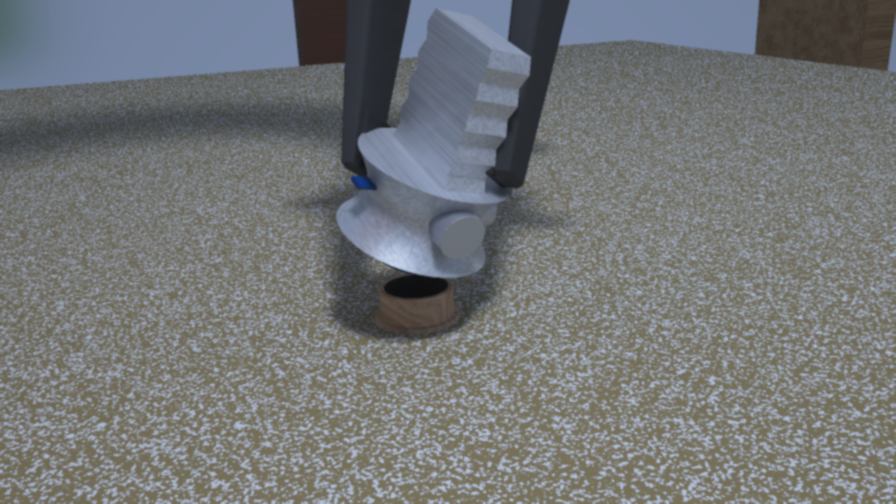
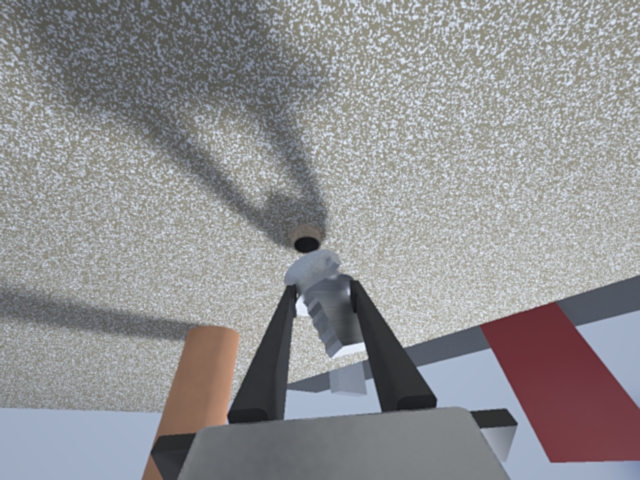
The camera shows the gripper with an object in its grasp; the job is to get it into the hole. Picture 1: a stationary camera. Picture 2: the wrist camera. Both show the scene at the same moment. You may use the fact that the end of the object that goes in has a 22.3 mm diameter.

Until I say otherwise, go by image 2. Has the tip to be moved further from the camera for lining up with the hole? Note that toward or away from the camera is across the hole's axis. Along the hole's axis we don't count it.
No
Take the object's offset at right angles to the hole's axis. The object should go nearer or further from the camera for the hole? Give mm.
Nearer, 8.9 mm.
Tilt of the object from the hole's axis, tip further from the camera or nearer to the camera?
Further
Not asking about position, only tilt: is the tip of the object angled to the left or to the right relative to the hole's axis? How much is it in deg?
Left, 22°
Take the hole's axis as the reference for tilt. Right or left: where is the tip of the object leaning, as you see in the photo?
left
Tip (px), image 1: (404, 257)
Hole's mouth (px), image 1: (416, 286)
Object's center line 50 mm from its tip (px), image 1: (451, 118)
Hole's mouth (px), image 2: (306, 245)
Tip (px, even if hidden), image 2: (308, 264)
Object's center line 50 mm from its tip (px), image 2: (335, 313)
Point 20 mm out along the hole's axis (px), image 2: (307, 263)
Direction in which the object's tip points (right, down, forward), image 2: [-0.43, -0.66, 0.62]
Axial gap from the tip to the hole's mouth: 13.9 mm
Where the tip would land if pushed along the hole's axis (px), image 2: (308, 251)
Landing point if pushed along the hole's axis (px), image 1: (406, 295)
